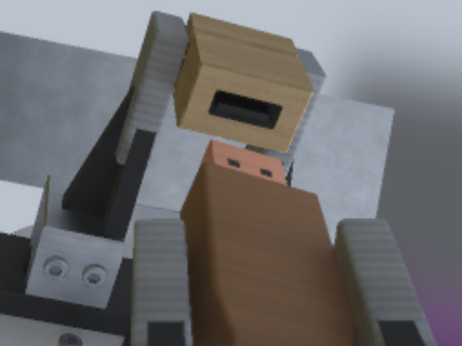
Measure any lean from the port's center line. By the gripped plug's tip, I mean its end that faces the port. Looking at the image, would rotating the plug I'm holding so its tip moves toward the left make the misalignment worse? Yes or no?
No

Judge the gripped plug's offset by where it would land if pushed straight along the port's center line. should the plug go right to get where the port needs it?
yes

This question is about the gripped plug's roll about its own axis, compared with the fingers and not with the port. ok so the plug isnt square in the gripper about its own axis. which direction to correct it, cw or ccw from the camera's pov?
ccw

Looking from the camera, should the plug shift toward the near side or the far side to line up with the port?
Far side

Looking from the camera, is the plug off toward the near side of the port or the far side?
Near side
